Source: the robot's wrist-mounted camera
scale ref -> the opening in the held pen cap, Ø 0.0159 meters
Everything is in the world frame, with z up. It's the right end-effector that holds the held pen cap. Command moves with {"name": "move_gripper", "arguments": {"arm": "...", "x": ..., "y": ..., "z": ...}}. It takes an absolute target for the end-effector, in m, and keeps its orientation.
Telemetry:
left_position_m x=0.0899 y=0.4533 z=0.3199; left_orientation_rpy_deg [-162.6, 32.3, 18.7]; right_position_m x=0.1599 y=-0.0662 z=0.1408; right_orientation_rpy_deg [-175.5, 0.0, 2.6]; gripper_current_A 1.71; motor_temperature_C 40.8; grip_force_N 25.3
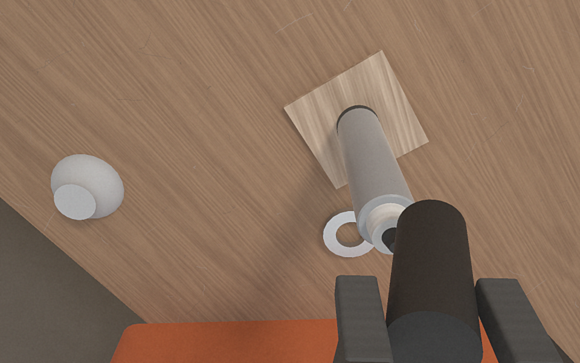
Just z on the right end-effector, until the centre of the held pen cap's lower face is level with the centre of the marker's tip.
{"name": "move_gripper", "arguments": {"arm": "right", "x": 0.1599, "y": -0.0662, "z": 0.1367}}
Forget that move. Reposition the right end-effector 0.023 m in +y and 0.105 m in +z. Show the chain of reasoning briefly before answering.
Now at x=0.1599 y=-0.0662 z=0.1408
Move by x=0.0000 y=0.0230 z=0.1050
x: 0.1599 + 0.0000 = 0.1599
y: -0.0662 + 0.0230 = -0.0432
z: 0.1408 + 0.1050 = 0.2458
Answer: {"name": "move_gripper", "arguments": {"arm": "right", "x": 0.1599, "y": -0.0432, "z": 0.2458}}
